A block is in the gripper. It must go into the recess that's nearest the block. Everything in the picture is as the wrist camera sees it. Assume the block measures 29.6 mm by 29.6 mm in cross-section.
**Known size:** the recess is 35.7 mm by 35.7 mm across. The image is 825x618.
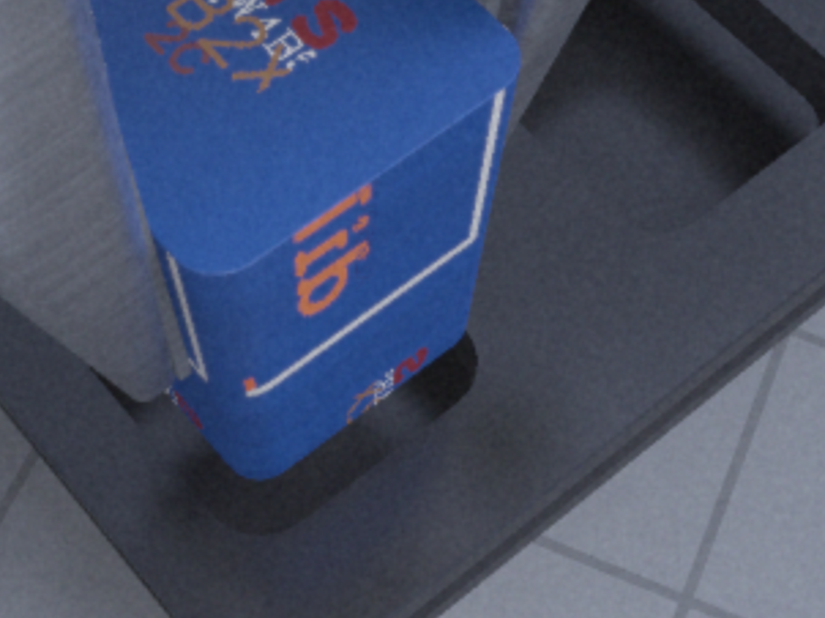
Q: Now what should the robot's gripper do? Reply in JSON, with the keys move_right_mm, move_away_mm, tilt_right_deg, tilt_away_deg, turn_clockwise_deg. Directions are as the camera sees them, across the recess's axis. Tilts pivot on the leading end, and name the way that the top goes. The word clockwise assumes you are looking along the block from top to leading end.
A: {"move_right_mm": -0.6, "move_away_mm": 0.8, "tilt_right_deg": 0, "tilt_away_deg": 0, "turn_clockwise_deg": 0}

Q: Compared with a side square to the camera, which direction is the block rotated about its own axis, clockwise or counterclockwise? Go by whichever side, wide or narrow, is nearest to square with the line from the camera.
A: counterclockwise
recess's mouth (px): (278, 348)
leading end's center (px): (278, 307)
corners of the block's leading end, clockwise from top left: (77, 289), (300, 138), (481, 324), (253, 494)
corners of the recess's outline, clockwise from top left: (56, 329), (303, 160), (502, 368), (250, 560)
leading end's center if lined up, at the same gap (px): (272, 300)
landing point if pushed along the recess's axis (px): (284, 354)
